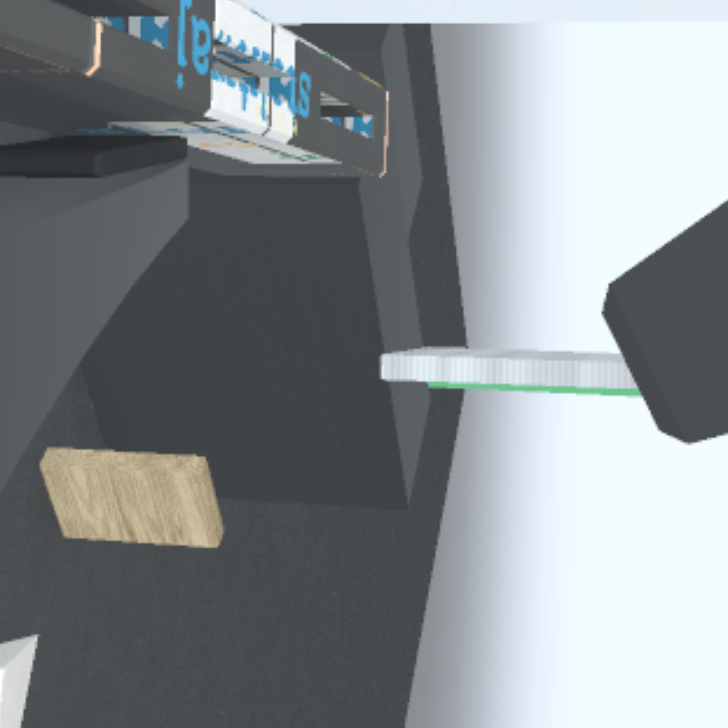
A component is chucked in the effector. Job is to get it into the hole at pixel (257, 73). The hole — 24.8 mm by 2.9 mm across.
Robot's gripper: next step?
Swing the component's rear end 2° toward the camera, pivoting on its leading end. Move the component 27 mm up in the image and 2 mm away from the camera. Then push it straight in.

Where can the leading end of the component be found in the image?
(405, 361)

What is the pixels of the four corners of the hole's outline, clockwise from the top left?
(215, 37), (294, 76), (293, 103), (214, 69)

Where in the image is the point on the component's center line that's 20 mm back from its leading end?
(623, 369)

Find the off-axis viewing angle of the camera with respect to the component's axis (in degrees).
80°

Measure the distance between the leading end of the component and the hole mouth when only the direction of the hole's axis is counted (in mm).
16 mm

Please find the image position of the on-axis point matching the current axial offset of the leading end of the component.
(412, 71)

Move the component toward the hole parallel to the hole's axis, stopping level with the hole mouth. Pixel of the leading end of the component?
(245, 356)

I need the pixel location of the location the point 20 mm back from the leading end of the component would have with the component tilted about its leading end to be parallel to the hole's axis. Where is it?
(622, 369)

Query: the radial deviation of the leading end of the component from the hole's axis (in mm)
27 mm
